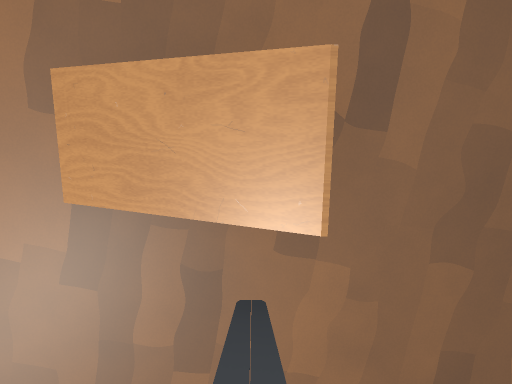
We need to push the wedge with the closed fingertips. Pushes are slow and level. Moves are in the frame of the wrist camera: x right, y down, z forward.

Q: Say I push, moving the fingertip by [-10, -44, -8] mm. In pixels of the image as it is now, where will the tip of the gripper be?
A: [221, 185]

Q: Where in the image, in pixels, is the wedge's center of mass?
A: [216, 141]

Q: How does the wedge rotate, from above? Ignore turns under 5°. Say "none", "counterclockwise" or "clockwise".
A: none

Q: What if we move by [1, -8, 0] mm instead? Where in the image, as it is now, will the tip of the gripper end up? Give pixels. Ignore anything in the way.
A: [252, 283]
